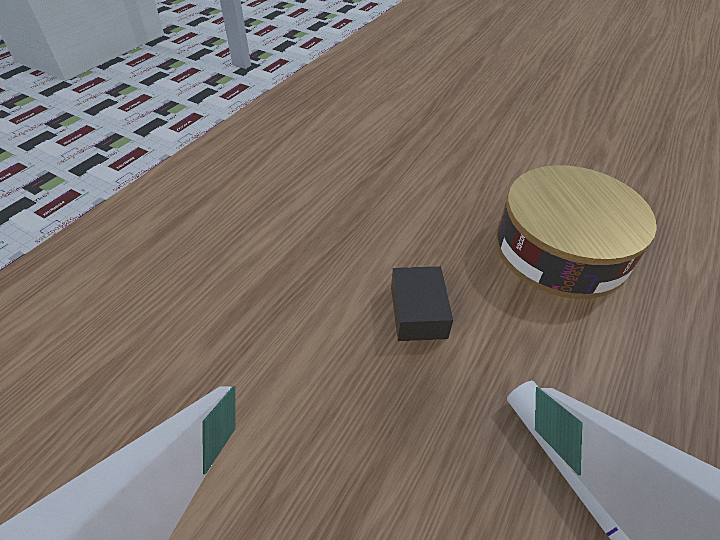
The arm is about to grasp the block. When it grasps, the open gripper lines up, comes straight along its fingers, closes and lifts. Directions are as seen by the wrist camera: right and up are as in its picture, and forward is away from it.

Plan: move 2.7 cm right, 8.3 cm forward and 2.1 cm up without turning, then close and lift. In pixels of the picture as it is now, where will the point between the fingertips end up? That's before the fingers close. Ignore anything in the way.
(429, 319)

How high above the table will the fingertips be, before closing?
2.4 cm

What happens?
The fingers miss it, and close on air.

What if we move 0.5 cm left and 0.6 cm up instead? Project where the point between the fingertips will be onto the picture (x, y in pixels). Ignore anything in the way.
(371, 388)
